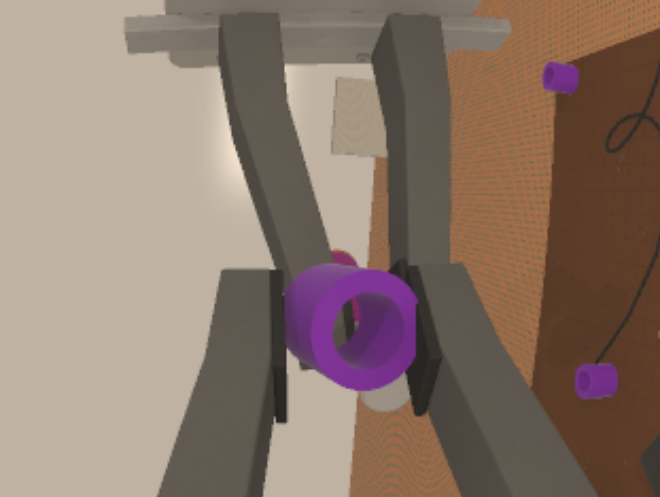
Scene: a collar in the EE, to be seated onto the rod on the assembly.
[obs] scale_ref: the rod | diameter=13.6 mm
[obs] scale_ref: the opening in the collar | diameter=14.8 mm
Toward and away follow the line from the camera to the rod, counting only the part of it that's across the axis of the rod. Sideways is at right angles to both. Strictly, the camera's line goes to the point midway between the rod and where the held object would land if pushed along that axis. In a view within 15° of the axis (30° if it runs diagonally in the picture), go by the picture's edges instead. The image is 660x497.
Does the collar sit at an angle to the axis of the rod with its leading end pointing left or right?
Left
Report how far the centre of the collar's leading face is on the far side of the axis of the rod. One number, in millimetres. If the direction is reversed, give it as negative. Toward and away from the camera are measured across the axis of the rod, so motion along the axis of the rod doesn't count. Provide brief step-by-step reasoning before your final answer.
Leading end at (328, 316), rod at (388, 390)
Gap along the axis ≈ 5.4 mm
Pushed straight on, it lands at (325, 306)
Its miss has a component of 101.4 px toward the camera
Scale that way ≈ 3.74 px/mm
Offset = 101.4 / 3.74 = 27.1 mm
=> -27.1
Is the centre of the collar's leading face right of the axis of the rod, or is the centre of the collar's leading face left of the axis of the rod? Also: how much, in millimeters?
6.3 mm left
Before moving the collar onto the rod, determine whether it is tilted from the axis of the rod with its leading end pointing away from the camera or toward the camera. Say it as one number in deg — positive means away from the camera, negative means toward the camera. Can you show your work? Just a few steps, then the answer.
Leading end at (328, 316)
20 mm back along its center line: (368, 330)
If it were straight, that would be at (343, 358)
The difference has a component of 13.6 px toward the camera
At about 4.71 px/mm, that's 13.6 / 4.71 = 2.9 mm
Its back end leans asin(2.9 / 20) = 8° that way, so its leading end points away from the camera
=> 8
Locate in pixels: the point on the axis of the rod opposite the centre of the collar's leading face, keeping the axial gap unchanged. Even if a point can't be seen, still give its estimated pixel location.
(393, 402)
